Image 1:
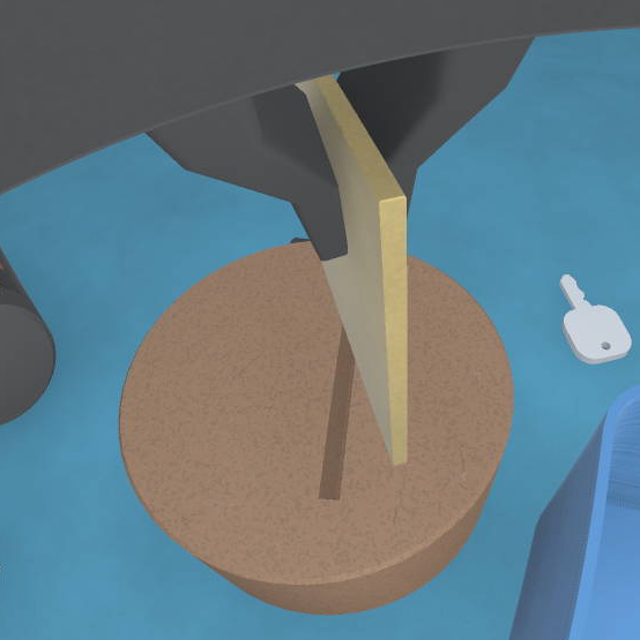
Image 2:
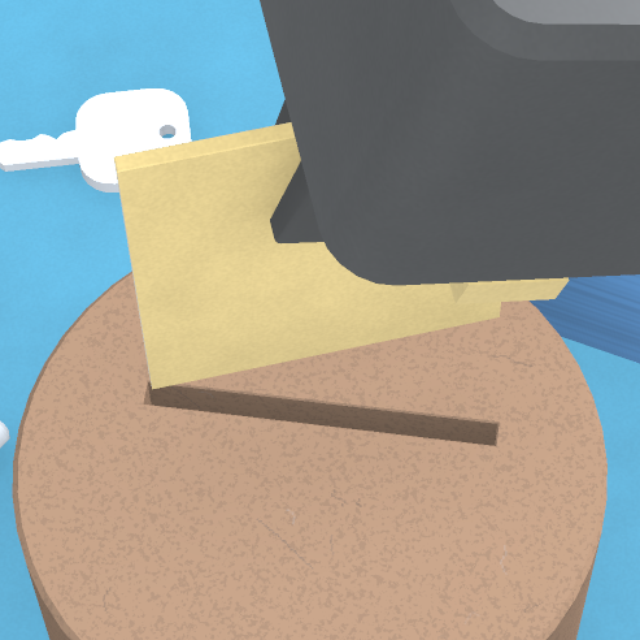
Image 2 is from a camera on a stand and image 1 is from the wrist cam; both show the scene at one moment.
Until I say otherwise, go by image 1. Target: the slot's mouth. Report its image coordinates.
[342, 379]
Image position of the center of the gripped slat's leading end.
[356, 345]
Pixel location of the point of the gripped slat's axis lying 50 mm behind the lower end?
[335, 168]
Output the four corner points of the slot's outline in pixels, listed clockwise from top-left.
[347, 286], [363, 287], [338, 498], [318, 497]
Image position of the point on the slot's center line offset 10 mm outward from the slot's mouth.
[338, 357]
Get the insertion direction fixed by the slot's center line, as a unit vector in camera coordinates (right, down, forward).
[0.02, 0.62, 0.79]
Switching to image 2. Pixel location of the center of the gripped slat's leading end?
[325, 346]
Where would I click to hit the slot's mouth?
[319, 413]
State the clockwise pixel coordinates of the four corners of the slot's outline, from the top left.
[147, 381], [497, 422], [495, 445], [142, 403]
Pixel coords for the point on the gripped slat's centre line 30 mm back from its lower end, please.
[323, 255]
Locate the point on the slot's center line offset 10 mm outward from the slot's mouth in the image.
[319, 386]
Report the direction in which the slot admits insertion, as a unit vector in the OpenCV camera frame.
[0.00, 0.50, 0.87]
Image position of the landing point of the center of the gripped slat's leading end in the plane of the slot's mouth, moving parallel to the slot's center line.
[326, 390]
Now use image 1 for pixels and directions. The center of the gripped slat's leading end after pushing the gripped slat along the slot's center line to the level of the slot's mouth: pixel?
[361, 381]
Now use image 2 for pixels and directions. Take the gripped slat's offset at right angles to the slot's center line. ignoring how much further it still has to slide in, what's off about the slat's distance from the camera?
it's too far
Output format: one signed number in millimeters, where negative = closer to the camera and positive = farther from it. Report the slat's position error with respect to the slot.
4.9
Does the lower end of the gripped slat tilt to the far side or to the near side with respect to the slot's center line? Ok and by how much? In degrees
0°
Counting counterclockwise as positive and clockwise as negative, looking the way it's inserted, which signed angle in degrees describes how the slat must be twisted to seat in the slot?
-21°
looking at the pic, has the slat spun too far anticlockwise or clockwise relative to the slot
anticlockwise
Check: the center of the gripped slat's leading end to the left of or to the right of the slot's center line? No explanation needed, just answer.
Right
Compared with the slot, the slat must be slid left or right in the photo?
Left
